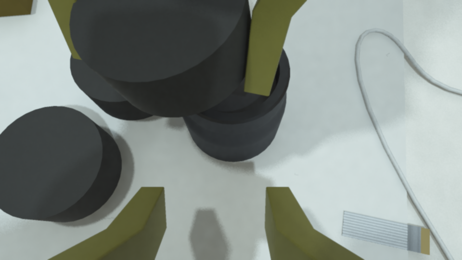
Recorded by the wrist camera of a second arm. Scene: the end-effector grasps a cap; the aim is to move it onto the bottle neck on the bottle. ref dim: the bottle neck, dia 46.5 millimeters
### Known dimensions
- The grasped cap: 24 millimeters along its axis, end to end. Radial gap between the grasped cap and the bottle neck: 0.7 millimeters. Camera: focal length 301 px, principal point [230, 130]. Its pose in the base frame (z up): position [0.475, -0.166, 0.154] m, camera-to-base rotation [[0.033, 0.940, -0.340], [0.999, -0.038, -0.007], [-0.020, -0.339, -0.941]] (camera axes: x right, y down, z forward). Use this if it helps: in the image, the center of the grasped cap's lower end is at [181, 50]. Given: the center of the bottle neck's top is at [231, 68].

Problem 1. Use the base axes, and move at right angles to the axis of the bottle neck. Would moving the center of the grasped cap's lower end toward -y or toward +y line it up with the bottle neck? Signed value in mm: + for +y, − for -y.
17
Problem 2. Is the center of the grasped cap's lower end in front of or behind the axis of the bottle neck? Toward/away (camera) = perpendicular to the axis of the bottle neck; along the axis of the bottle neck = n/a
Behind
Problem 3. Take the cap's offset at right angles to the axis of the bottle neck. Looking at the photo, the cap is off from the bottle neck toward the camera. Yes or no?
No
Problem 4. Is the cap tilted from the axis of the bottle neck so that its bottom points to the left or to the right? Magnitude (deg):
8 degrees right
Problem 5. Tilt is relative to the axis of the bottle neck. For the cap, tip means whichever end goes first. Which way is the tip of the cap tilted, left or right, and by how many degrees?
Right, 8 degrees
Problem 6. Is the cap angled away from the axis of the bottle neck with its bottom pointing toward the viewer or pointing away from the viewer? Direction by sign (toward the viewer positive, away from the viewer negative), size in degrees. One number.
1
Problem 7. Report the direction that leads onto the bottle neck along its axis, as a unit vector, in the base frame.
[0.00, 0.00, -1.00]
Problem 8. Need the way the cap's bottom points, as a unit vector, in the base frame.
[0.01, 0.14, -0.99]
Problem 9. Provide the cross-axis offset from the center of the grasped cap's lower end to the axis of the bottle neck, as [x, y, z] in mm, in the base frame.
[0.8, 17.5, 0.0]
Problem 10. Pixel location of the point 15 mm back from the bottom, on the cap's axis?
[166, 22]
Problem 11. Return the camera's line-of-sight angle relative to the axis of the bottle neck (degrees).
31
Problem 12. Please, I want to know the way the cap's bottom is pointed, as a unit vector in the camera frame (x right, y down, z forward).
[0.16, 0.33, 0.93]
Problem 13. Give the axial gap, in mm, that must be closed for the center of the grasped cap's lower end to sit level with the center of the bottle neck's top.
12 mm
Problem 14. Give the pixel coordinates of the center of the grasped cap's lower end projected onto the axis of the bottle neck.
[230, 50]
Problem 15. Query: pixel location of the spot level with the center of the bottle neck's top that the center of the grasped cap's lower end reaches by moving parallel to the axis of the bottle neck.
[187, 68]
